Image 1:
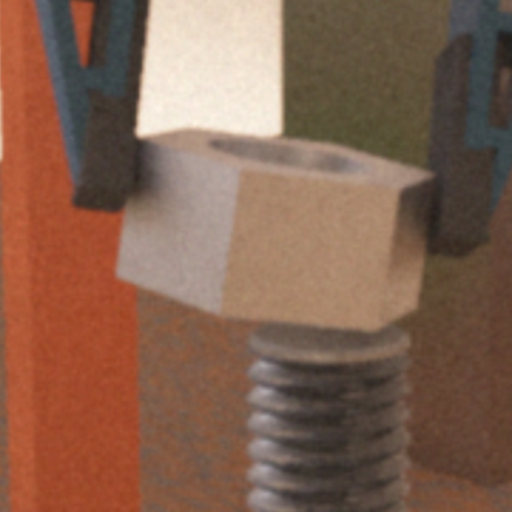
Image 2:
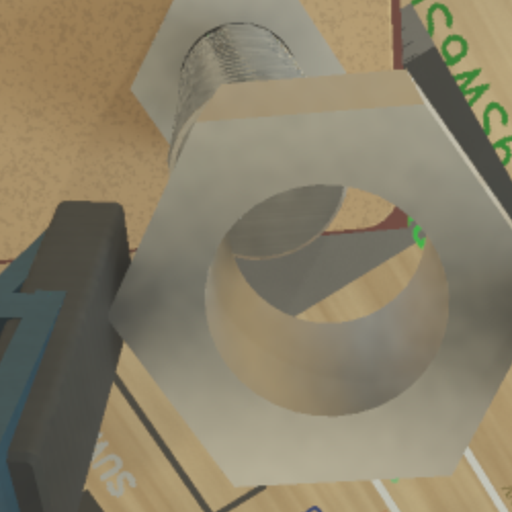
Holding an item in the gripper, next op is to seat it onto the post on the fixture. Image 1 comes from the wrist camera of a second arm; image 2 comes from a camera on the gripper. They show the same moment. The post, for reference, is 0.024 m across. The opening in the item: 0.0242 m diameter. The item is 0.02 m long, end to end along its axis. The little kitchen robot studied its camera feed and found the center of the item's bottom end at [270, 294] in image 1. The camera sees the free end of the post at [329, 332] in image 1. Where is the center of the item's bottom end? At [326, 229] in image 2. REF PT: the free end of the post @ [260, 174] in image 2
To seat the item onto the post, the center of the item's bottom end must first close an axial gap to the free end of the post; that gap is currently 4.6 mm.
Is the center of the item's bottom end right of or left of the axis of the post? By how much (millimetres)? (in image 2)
5.7 mm right

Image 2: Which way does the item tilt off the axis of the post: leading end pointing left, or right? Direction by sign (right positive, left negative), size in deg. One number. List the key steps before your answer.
Leading end at [326, 229]
20 mm back along its center line: [326, 300]
If it were straight, that would be at [355, 300]
The difference has a component of 27.8 px left
At about 10.05 px/mm, that's 27.8 / 10.05 = 2.8 mm
Its back end leans asin(2.8 / 20) = 8° that way, so its leading end points right
So: 8

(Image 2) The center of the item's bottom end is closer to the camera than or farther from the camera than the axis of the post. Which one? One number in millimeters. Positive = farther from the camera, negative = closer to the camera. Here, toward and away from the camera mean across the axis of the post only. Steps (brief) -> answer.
Image 2: leading end at [326, 229], post at [260, 174]
Image 1: leading end at [270, 294], post at [329, 332]
Let g be the gap along the axis, d the offset away from image 2's camera, and s the offset to the right in image 2
s ≈ 5.7 mm
In image 2 it looks 8.4 mm out along the axis: 0.29 g + 0.95 d - 0.09 s = 8.4
In image 1 it looks 5.6 mm out along the axis: 0.97 g + 0.21 d - 0.1 s = 5.6
Solving: g = 4.6 mm, d = 8.0 mm
So: 8.0
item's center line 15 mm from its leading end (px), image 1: [285, 192]
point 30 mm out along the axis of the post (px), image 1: [330, 125]
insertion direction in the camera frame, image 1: [-0.04, 0.97, 0.24]
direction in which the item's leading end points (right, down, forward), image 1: [-0.18, 0.96, 0.20]
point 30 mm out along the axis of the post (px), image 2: [281, 268]
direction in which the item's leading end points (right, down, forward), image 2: [0.05, -0.13, 0.99]
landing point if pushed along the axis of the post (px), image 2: [321, 217]
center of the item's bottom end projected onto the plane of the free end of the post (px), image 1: [270, 325]

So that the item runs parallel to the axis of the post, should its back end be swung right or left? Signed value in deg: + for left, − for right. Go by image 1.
8

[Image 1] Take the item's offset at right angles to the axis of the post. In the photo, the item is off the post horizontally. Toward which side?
The left side

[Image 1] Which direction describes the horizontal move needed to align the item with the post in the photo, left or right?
Right
